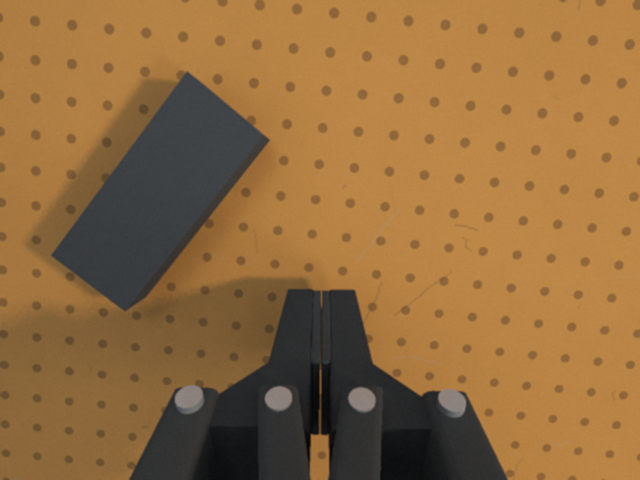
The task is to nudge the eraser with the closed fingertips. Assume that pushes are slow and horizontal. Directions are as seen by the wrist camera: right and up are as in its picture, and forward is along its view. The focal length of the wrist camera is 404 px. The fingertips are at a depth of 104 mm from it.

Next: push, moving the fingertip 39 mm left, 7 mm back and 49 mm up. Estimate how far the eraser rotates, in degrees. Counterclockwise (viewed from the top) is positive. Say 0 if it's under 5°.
37
